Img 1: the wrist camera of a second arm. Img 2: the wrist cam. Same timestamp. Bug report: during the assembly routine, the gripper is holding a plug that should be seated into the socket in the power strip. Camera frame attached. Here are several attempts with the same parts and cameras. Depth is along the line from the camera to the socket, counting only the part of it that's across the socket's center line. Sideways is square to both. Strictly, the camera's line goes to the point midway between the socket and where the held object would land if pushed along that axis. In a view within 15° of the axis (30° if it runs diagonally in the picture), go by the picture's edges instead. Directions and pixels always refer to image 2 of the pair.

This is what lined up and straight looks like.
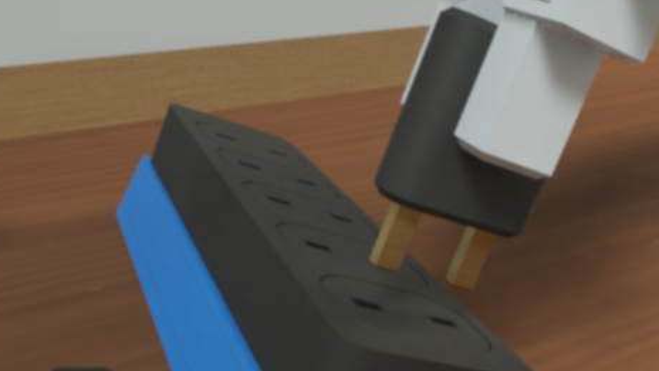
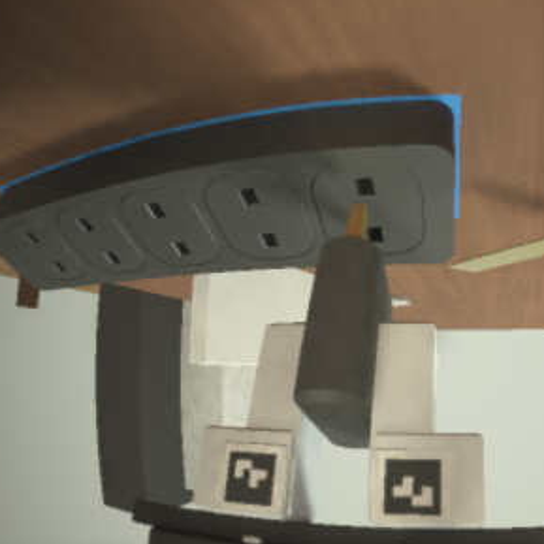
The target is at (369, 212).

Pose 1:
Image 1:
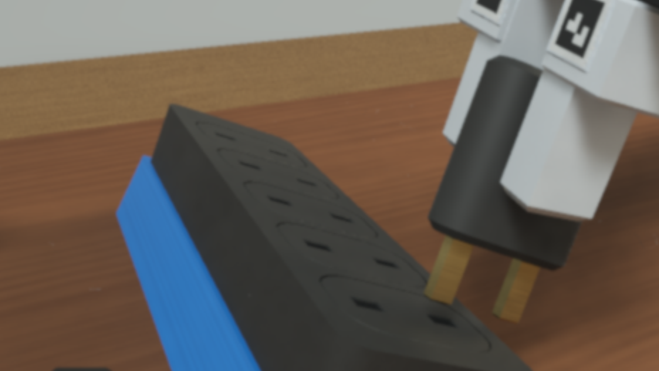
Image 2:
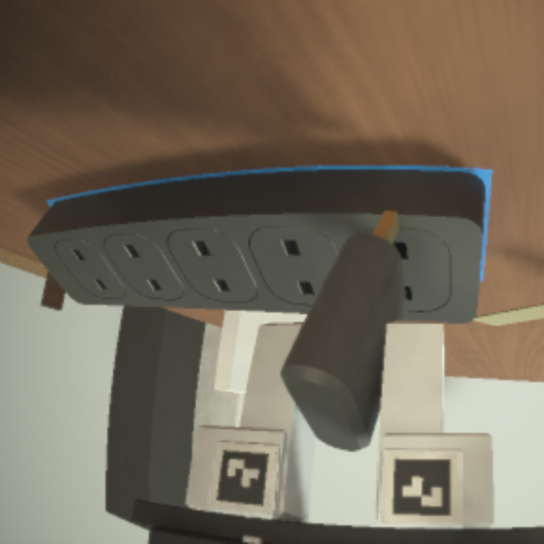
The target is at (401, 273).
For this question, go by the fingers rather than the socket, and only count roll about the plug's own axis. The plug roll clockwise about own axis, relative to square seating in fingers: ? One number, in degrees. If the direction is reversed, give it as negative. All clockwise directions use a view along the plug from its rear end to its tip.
1
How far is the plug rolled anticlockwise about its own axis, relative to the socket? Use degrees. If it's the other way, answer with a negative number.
0
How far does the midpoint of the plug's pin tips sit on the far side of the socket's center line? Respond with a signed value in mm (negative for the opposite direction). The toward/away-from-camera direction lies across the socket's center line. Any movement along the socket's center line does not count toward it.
-17
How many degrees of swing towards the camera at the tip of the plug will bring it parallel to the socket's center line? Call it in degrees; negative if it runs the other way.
0
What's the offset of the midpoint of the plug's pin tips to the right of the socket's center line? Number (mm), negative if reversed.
-4

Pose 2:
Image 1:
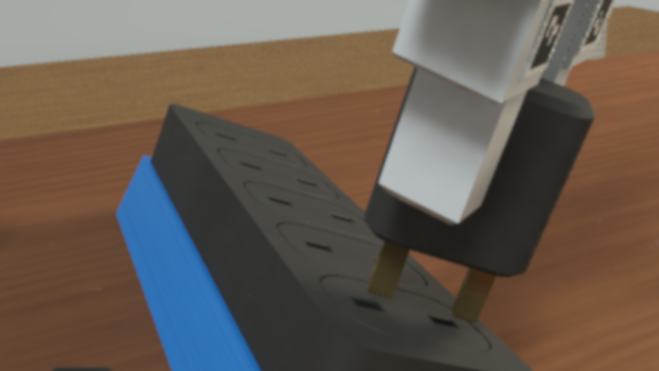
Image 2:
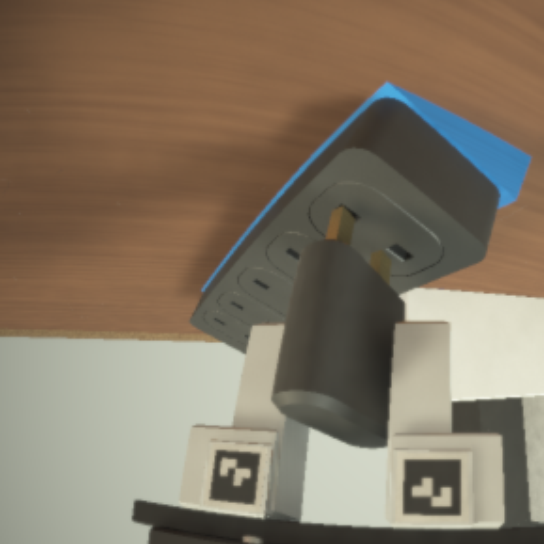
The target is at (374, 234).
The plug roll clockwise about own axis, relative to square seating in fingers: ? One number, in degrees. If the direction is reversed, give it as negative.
-23
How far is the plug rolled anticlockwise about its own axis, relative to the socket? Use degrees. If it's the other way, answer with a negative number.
-22
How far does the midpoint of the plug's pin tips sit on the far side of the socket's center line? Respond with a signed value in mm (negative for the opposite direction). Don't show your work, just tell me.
-1
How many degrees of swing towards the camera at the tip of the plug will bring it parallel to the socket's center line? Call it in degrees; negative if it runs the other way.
7
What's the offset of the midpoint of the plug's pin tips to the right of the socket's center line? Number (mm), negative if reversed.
-3

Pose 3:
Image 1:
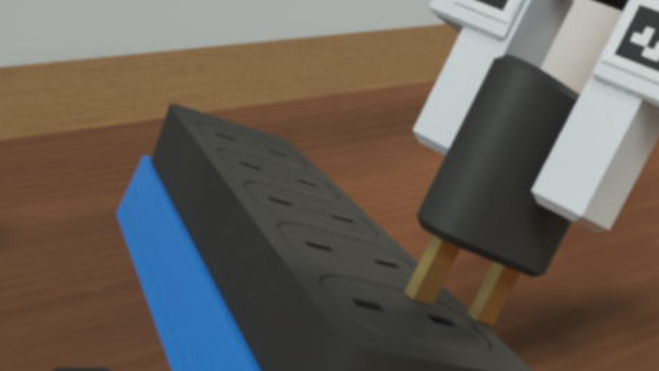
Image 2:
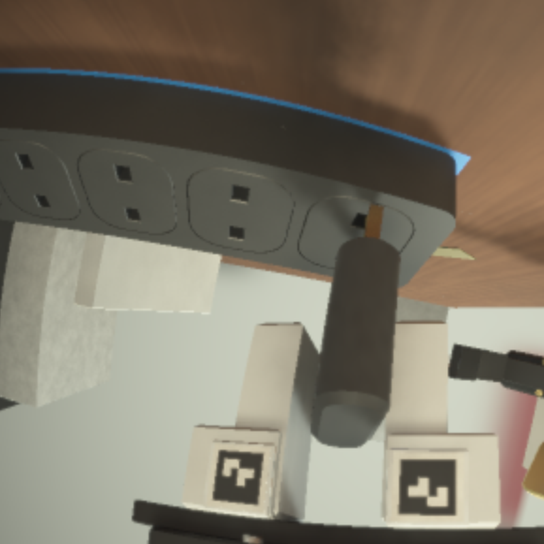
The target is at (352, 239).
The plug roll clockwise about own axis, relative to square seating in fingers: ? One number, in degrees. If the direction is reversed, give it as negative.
19
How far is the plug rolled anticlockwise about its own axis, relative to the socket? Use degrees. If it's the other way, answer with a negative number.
7
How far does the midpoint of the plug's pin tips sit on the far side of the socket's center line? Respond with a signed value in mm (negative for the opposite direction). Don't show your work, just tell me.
-9
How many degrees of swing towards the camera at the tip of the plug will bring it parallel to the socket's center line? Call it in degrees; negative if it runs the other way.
7
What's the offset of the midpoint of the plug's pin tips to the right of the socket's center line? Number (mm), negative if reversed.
5

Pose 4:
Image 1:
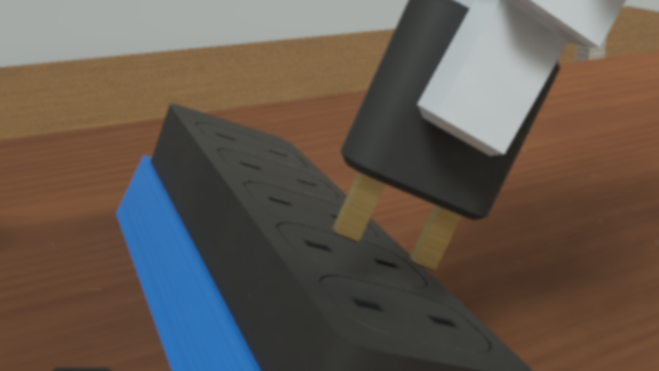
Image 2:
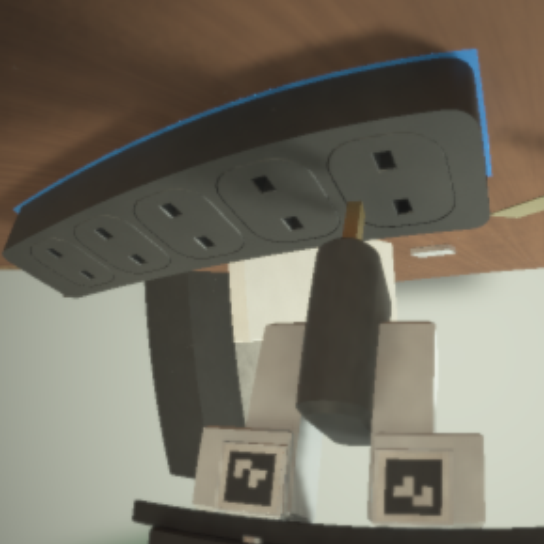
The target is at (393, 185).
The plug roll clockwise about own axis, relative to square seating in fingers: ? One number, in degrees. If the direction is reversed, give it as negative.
0
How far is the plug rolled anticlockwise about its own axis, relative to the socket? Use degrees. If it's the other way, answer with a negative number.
-8
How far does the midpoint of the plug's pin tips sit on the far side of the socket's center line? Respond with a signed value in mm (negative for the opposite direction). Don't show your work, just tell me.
10
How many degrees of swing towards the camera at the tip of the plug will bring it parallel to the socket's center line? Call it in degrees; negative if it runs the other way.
4
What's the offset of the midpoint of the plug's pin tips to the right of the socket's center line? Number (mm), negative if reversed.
-8
